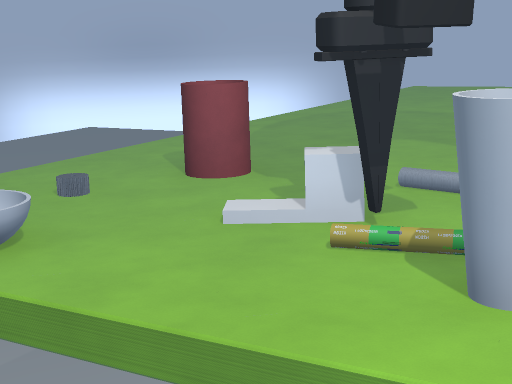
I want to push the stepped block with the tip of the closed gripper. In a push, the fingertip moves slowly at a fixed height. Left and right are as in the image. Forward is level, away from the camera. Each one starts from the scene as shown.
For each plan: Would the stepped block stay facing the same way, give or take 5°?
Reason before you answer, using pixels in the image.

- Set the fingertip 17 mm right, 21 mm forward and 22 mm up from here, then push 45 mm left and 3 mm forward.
Center of mass: (318, 189)
Path: (393, 175) to (333, 176)
Looking along the push, its line passes 12 mm left of the center of mass.
Pushing on the left turns it clockwise.
Answer: No

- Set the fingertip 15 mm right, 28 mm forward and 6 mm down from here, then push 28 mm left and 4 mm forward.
Center of mass: (318, 189)
Path: (388, 210) to (350, 210)
The line of the push goes through the center of mass.
That leaves almost no lever to turn it.
Answer: Yes

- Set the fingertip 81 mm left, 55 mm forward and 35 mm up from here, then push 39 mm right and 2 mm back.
Center of mass: (318, 189)
Path: (261, 155) to (311, 154)
Looking along the push, its line passes 17 mm left of the center of mass.
Pushing on the left turns it clockwise.
Answer: No
